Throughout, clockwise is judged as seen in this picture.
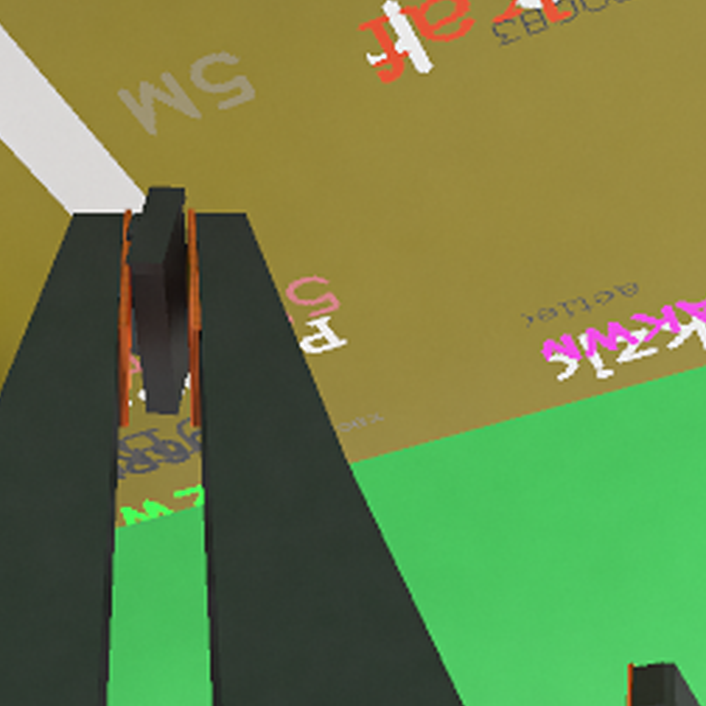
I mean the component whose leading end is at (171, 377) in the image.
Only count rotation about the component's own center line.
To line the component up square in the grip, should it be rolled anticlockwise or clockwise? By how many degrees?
11° anticlockwise
